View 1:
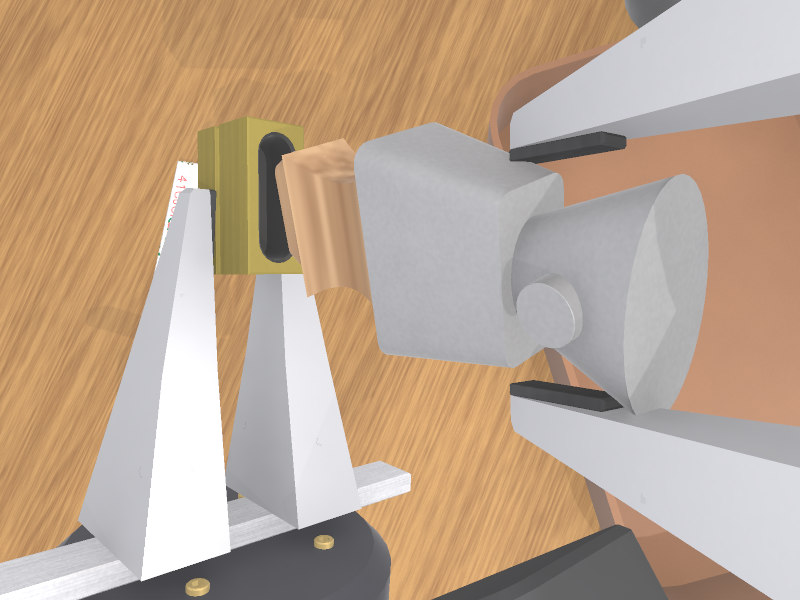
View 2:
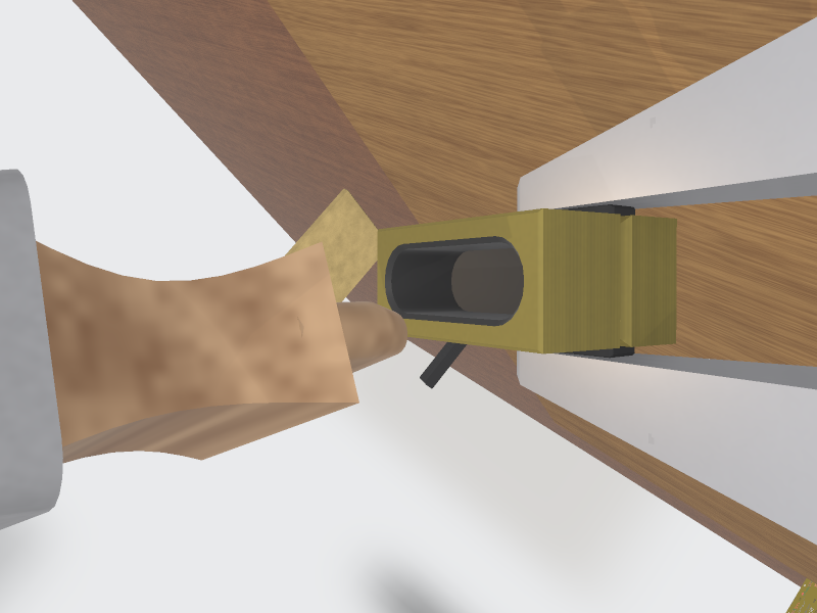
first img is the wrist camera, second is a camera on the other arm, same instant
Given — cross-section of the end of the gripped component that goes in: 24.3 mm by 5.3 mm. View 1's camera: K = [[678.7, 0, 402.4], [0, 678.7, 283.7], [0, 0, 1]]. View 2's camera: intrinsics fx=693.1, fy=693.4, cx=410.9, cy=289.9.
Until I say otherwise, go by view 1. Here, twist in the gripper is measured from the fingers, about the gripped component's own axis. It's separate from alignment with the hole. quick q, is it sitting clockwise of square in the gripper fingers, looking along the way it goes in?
no
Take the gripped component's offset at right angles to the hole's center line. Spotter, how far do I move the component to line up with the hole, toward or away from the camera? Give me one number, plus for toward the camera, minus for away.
-8.4 mm
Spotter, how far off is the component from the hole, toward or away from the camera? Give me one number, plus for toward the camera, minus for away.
+8.4 mm
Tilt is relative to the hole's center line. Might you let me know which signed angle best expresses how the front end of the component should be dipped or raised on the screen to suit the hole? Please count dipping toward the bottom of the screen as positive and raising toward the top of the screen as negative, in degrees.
+12°
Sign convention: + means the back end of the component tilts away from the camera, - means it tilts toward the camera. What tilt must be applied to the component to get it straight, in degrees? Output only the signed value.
+2
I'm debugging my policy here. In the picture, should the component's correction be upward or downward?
Upward
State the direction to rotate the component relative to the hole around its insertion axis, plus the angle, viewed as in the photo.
clockwise, 20°
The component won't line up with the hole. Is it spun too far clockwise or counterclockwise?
It's spun 20° too far counterclockwise.
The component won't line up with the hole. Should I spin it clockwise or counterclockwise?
Spin it 20° clockwise.
